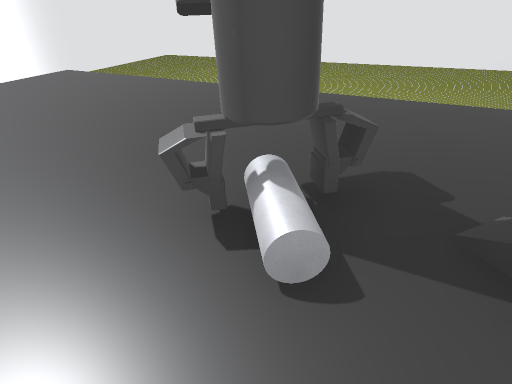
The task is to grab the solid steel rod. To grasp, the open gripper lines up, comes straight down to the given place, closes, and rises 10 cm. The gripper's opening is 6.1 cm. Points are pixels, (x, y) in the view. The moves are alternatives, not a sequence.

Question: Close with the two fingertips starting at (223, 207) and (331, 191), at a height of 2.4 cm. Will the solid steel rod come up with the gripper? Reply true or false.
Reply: false

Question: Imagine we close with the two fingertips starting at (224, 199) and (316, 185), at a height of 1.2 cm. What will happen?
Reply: It's held firmly, and lifts cleanly.

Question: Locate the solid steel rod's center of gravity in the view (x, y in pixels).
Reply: (279, 209)

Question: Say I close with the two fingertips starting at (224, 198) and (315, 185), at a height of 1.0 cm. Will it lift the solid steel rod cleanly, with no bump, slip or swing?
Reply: Yes.

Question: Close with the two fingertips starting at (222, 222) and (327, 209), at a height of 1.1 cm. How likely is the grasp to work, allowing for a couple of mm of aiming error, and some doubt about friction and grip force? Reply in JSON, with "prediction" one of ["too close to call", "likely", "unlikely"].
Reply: {"prediction": "likely"}

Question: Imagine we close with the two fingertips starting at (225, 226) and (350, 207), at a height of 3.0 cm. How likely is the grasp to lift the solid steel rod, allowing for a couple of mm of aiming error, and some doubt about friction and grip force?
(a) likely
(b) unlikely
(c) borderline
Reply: b

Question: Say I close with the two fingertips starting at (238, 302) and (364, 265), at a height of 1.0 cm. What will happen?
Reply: It slips out as the fingers close.

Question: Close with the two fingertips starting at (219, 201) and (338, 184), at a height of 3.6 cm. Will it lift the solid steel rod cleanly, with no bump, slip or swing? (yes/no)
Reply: no

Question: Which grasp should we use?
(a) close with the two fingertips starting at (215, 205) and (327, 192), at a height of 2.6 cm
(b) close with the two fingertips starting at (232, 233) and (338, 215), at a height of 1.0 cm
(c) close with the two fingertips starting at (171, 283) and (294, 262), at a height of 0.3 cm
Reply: (b)

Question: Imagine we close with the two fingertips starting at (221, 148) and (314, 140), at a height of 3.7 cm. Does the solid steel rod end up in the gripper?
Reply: No

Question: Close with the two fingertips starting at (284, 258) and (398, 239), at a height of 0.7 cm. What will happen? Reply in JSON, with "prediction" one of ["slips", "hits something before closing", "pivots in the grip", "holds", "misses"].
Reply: {"prediction": "hits something before closing"}

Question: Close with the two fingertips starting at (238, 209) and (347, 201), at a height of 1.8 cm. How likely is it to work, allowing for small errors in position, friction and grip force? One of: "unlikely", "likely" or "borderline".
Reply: borderline
